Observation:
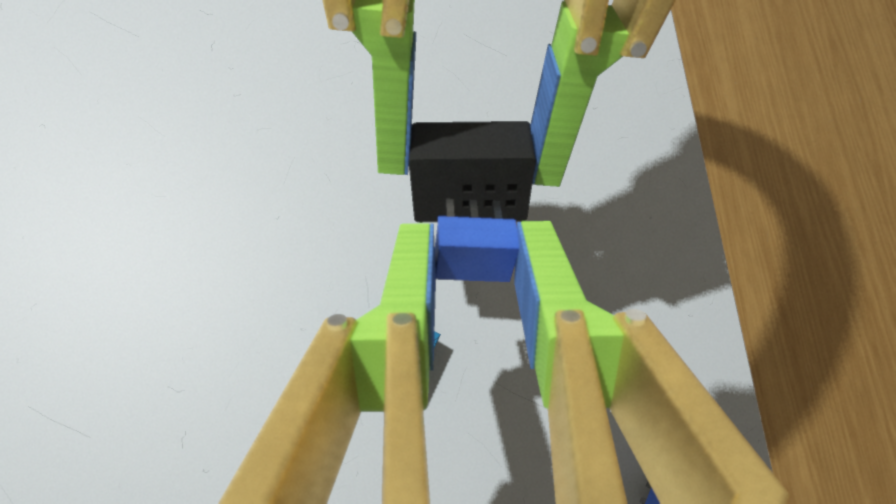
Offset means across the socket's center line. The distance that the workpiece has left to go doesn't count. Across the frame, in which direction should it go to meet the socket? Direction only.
right
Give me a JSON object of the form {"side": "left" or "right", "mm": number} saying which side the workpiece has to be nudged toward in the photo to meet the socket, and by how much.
{"side": "right", "mm": 6.8}
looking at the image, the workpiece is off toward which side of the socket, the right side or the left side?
the left side
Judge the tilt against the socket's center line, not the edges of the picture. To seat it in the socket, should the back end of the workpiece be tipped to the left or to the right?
left
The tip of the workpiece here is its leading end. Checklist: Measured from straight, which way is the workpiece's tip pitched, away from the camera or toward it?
The tip is pitched 4° away from the camera.
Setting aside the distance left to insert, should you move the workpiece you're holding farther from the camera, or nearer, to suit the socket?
Farther
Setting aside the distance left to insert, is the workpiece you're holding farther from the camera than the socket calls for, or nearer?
Nearer
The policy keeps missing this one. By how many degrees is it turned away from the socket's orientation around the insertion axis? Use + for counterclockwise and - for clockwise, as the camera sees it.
-7°
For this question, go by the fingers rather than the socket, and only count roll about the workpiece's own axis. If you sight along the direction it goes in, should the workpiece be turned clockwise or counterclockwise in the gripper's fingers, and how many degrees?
Counterclockwise, 7 degrees
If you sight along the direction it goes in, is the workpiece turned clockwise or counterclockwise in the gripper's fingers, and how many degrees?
Clockwise, 7 degrees
